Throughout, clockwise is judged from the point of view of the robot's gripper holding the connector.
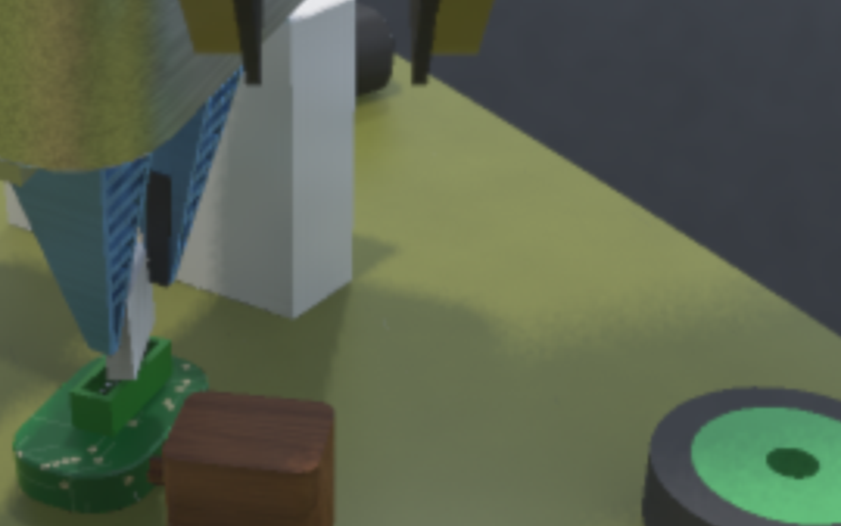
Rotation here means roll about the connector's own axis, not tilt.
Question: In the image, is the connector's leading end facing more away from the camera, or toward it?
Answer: Away

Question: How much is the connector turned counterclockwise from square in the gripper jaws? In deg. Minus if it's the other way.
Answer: 17

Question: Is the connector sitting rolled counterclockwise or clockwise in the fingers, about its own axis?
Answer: Counterclockwise
